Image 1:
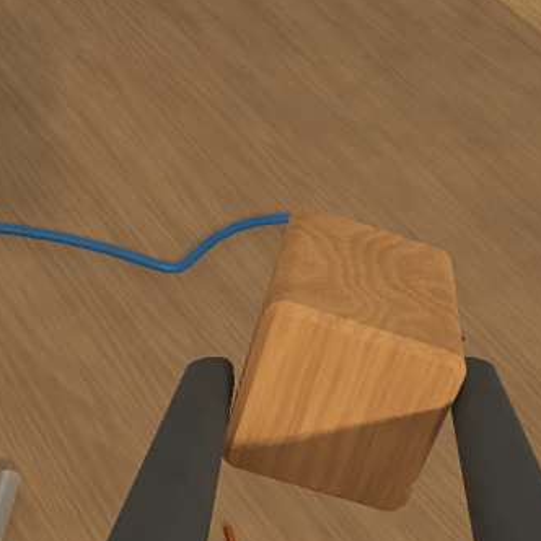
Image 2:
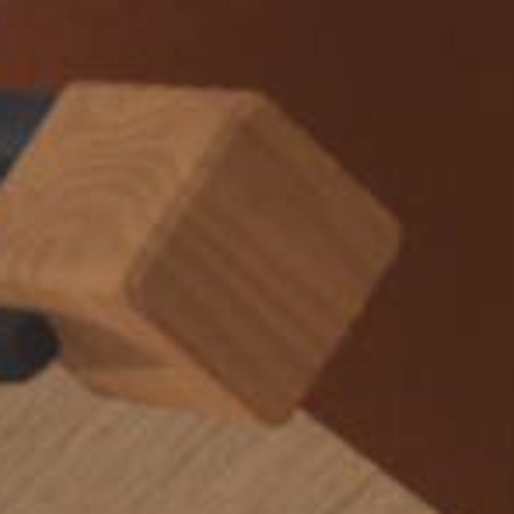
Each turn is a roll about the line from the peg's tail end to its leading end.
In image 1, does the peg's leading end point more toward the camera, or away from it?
Away
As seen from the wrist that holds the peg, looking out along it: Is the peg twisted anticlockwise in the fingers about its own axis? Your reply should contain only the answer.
No
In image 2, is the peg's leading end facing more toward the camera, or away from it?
Toward
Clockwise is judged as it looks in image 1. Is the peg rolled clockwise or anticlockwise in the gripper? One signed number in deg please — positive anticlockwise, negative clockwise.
-18
